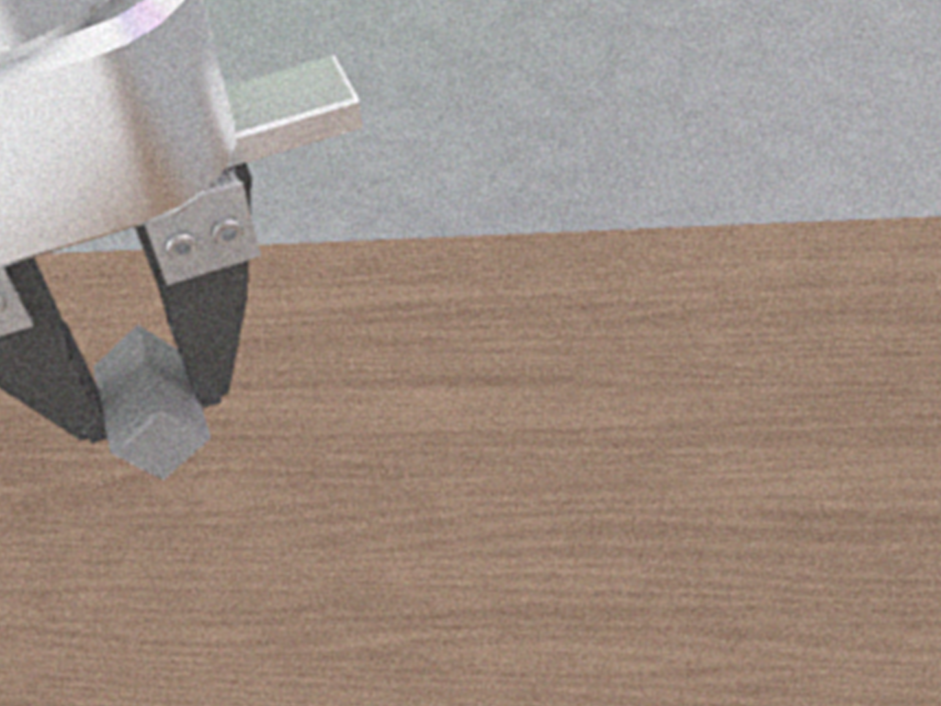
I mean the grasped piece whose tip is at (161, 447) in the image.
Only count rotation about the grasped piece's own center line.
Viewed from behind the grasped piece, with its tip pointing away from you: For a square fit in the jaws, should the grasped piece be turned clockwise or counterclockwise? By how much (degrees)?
Counterclockwise, 31°

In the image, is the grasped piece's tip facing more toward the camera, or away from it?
Toward
